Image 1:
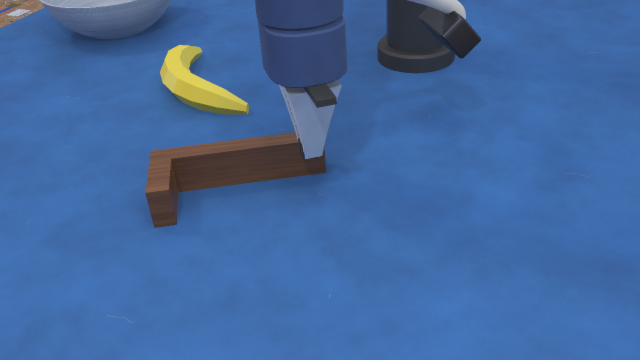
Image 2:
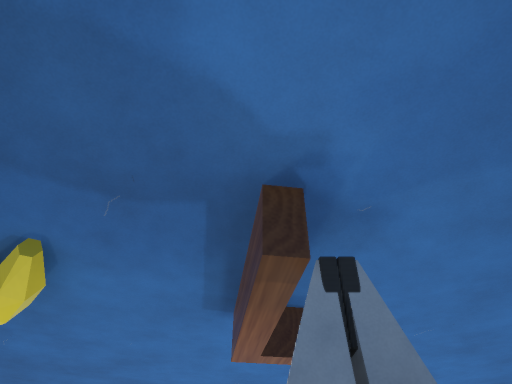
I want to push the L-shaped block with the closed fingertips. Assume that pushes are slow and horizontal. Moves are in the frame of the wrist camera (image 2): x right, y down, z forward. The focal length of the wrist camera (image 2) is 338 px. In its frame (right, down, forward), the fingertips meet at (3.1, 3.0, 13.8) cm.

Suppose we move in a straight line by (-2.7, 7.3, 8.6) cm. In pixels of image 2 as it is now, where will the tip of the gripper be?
(263, 348)

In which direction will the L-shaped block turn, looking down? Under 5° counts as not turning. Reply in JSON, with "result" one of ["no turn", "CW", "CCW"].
{"result": "no turn"}
